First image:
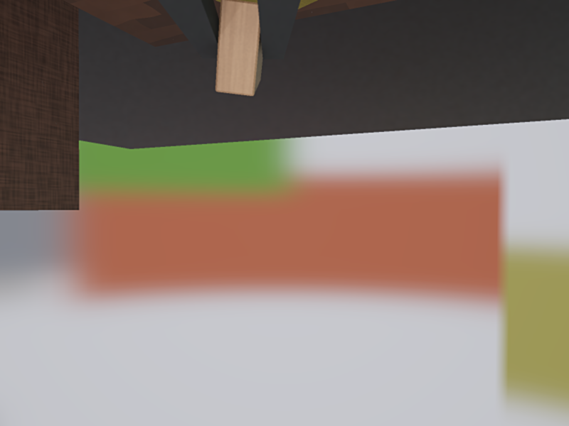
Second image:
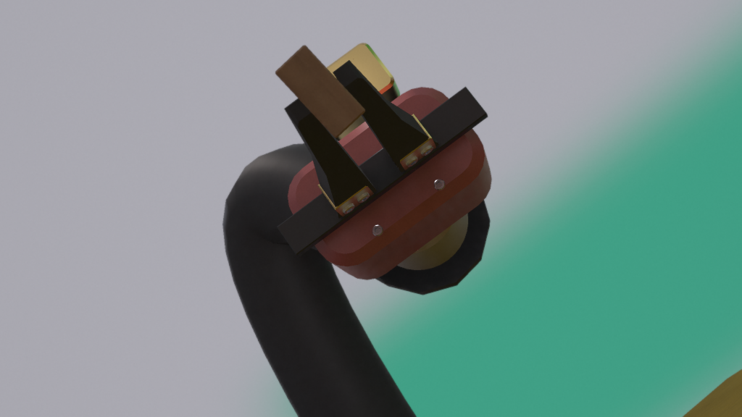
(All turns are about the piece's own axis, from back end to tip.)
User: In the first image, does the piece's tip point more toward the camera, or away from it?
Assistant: away

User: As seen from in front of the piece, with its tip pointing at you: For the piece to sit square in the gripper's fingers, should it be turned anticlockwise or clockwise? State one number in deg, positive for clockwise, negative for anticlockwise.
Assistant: 6

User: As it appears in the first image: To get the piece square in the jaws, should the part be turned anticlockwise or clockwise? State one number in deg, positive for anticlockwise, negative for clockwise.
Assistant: 6

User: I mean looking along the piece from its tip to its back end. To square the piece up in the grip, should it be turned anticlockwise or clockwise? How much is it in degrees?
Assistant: 6° clockwise
